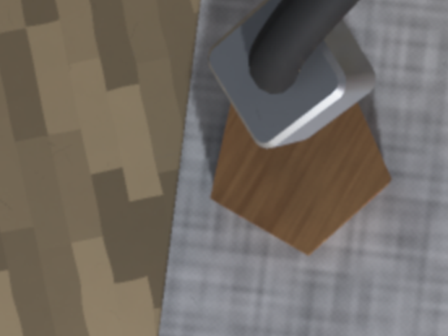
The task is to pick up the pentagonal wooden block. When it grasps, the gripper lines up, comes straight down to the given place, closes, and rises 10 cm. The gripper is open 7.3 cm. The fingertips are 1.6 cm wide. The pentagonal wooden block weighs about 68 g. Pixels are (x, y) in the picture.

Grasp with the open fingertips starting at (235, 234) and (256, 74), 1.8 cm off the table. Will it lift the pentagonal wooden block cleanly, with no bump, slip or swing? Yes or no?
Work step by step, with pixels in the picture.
Way in: clear.
The fingers overlap it by 0.8 cm from their tips.
Width at the pads: 6.1 cm
Once gripped, the pads press on it about 20° from head-on.
Weight: about 68 g
Center of mass: (298, 163), 2.4 cm horizontally from the middle of where it's gripped
The pads can hold that.
Answer: Yes
